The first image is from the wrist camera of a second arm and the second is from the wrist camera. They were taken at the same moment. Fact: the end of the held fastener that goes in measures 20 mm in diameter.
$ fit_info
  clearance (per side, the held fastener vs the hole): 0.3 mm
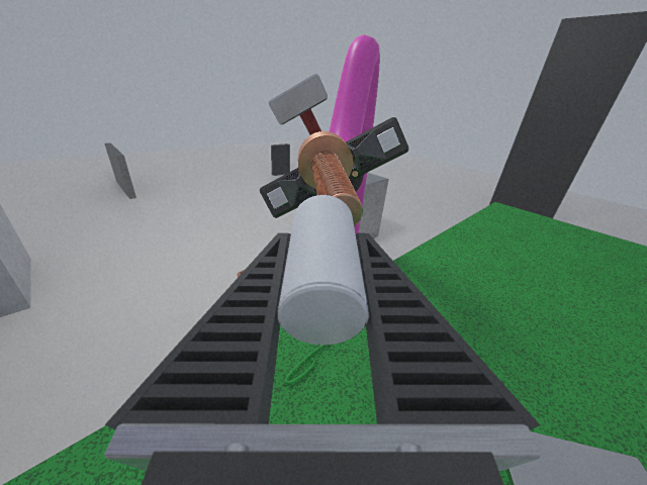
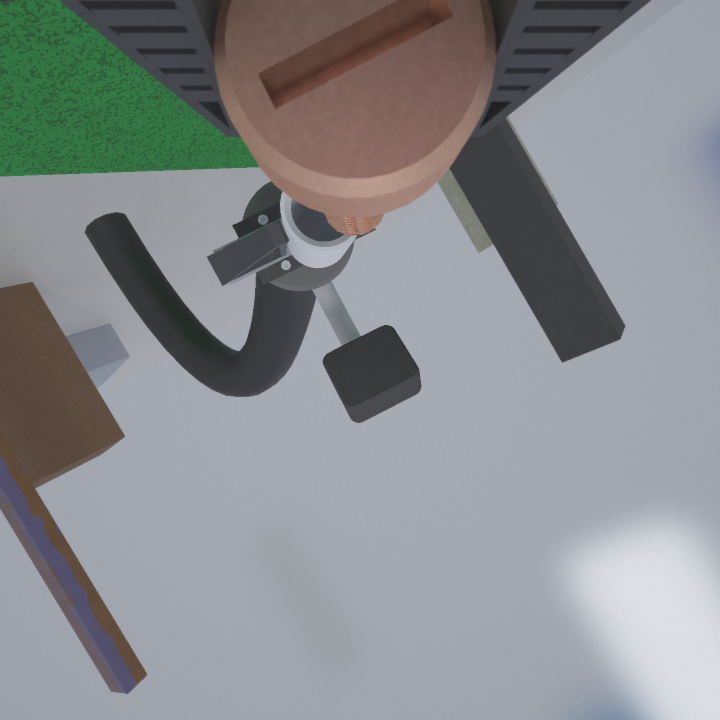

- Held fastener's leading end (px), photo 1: x=342, y=213
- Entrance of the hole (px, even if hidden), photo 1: x=323, y=221
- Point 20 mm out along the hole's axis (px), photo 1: x=323, y=201
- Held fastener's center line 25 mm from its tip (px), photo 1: x=335, y=192
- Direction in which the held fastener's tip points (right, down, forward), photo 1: [0.10, 0.55, -0.83]
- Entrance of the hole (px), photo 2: x=323, y=207
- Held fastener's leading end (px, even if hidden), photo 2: x=354, y=205
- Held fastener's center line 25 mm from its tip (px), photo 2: x=354, y=182
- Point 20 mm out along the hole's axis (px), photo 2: x=327, y=191
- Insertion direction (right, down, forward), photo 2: [-0.11, -0.09, 0.99]
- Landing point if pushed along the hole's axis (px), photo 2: x=353, y=205
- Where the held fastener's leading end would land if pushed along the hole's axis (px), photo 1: x=342, y=214
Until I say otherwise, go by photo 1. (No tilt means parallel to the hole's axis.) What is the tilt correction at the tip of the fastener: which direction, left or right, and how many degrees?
Left, 5.7°
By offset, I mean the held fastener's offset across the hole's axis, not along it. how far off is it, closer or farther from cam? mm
closer, 3.0 mm
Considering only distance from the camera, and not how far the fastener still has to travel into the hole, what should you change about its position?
Move it farther from the camera
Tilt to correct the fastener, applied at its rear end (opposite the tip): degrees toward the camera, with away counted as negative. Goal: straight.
2.7°
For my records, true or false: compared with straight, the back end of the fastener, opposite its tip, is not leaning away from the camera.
False
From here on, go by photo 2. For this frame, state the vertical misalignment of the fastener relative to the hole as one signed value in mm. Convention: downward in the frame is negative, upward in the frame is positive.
+0.7 mm
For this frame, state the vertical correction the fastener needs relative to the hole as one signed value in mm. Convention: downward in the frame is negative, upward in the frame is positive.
-0.7 mm
